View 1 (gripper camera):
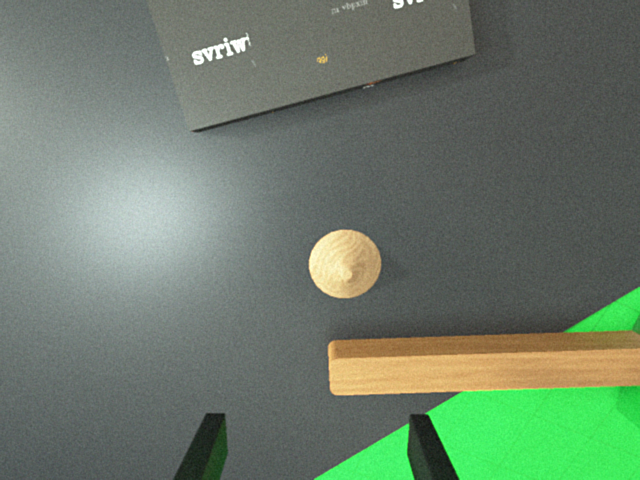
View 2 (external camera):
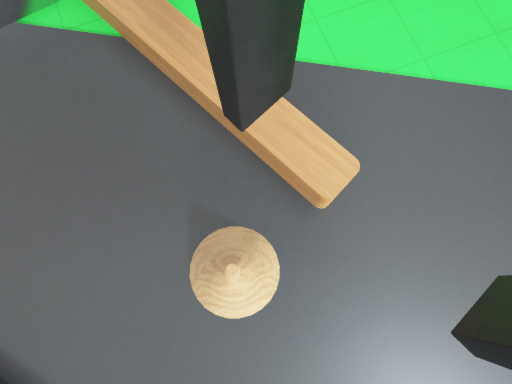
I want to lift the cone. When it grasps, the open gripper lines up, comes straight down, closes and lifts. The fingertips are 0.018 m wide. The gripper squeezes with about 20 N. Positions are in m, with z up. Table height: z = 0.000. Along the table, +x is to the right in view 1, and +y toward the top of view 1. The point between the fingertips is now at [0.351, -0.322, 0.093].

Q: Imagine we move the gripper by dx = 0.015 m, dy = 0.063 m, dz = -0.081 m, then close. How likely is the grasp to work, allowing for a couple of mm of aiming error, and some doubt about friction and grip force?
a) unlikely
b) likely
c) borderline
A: a

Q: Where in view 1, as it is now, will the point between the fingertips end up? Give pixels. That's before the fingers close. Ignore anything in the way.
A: [344, 227]

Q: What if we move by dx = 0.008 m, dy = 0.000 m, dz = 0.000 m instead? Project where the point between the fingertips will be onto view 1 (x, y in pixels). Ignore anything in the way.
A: [339, 434]

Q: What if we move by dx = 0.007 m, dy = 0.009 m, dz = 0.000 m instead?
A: [335, 414]

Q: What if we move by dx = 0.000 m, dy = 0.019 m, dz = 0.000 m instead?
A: [317, 391]

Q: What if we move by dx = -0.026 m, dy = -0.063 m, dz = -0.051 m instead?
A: [271, 456]
